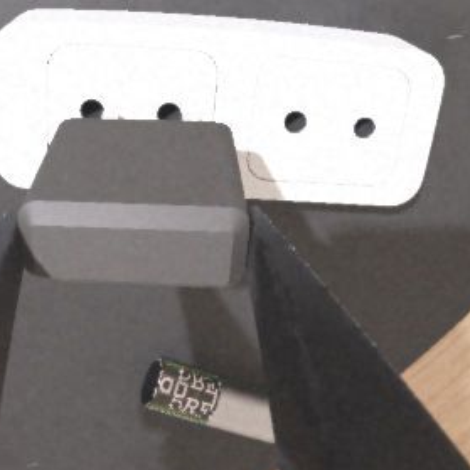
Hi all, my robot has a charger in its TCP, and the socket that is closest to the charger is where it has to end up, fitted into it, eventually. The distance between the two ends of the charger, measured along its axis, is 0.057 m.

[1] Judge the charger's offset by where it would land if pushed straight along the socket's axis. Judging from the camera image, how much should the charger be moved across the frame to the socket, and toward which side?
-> 4.5 mm toward the left
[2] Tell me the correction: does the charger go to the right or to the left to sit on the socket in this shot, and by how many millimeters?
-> To the left, 4.5 millimeters
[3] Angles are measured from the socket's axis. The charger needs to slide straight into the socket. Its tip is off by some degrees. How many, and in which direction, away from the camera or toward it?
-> 3 degrees, toward the camera.
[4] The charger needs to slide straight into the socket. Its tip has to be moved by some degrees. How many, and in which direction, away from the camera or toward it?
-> 3 degrees, away from the camera.
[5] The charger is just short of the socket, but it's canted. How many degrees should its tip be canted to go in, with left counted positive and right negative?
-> +3°
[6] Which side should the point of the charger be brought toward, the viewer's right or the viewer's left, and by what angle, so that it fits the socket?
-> The viewer's left, 3°
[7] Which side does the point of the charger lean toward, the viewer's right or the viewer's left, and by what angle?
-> The viewer's right, 3°
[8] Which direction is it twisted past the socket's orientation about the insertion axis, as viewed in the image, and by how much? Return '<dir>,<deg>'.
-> counterclockwise,2
